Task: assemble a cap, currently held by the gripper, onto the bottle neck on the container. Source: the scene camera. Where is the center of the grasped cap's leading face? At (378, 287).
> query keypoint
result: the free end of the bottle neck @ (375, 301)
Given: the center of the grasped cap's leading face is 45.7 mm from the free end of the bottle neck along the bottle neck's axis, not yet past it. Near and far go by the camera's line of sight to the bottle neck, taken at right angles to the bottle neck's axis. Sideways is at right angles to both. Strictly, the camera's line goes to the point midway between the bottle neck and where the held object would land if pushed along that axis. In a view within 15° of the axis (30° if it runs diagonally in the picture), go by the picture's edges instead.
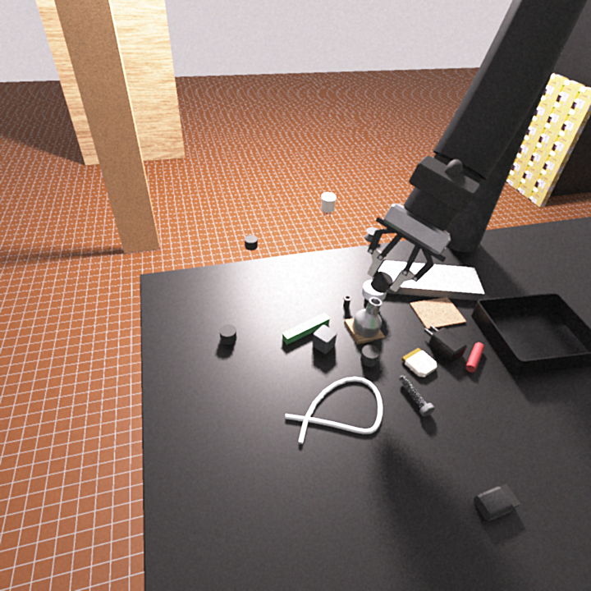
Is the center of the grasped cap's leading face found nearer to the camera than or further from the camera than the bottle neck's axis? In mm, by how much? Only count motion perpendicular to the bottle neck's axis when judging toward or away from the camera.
Unclear from this view: somewhere between 32.0 mm nearer and 21.0 mm nearer. I'd look again from closer, or from another side.

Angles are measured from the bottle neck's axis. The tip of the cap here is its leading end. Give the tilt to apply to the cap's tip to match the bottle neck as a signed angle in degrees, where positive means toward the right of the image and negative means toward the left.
+10°

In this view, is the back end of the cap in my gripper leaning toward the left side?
No

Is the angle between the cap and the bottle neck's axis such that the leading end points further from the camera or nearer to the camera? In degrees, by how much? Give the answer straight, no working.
Further, 1°

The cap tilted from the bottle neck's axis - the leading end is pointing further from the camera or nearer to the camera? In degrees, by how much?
Further, 1°

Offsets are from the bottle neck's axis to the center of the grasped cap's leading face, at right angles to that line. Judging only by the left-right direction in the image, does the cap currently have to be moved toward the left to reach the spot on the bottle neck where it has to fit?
No

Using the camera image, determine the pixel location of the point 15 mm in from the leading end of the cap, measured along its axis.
(383, 279)

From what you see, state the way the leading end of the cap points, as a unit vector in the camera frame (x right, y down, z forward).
[-0.32, 0.68, 0.66]

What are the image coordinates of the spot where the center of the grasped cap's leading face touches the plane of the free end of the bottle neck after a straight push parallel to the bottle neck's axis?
(368, 311)
